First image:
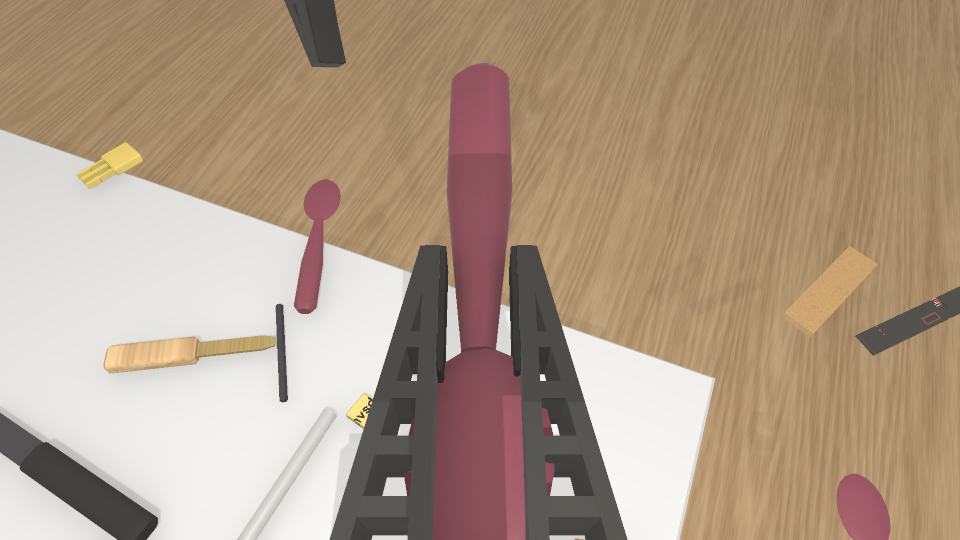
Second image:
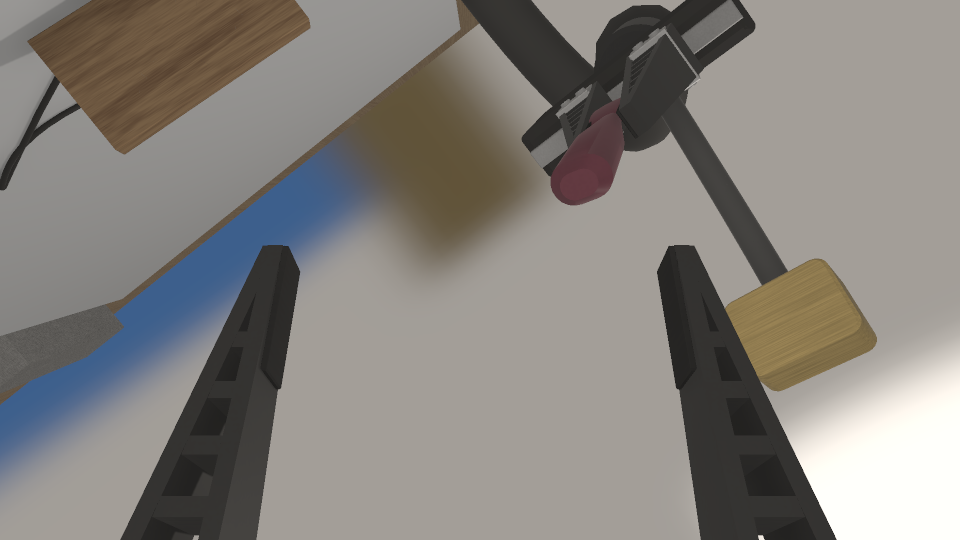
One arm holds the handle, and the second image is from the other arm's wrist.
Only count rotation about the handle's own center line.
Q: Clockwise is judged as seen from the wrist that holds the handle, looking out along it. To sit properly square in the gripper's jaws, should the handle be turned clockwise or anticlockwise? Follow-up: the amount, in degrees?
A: 14° clockwise
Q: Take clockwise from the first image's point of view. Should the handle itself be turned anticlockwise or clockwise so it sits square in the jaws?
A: clockwise
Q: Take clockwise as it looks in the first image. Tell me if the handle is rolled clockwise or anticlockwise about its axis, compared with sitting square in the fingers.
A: anticlockwise
